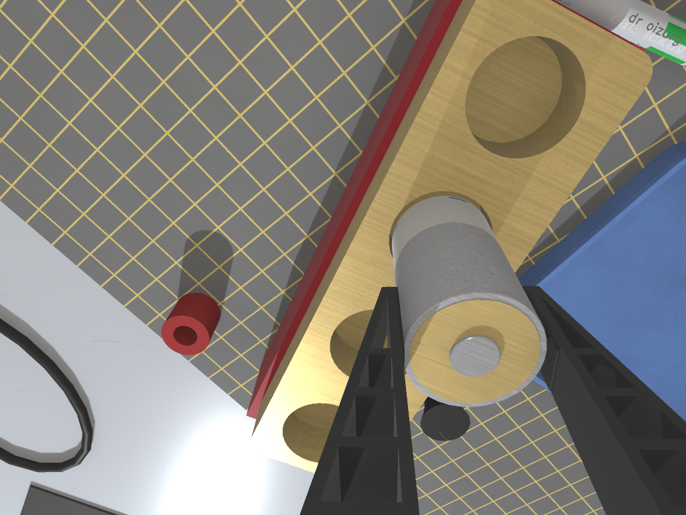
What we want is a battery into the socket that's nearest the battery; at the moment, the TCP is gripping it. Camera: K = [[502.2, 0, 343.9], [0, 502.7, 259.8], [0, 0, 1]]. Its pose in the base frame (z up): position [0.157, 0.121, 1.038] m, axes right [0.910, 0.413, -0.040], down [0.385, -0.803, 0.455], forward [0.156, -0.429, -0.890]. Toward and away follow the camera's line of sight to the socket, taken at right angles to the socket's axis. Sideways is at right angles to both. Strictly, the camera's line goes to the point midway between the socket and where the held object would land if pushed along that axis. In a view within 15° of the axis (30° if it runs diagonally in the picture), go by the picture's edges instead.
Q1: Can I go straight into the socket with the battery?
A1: Yes. It's lined up and straight, so guide it straight in.
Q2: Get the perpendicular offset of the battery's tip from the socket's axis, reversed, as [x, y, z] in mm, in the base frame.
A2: [0.1, 0.1, 0.0]
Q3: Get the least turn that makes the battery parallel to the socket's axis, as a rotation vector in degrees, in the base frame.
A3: [0, 0, 0]
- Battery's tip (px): (440, 241)
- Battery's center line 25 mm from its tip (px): (451, 277)
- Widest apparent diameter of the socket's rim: 104 px
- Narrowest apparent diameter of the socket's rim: 92 px
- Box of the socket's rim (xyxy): [389, 191, 492, 284]
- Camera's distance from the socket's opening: 17.4 cm
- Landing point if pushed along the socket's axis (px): (440, 240)
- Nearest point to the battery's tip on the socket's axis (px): (440, 241)
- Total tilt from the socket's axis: 0°
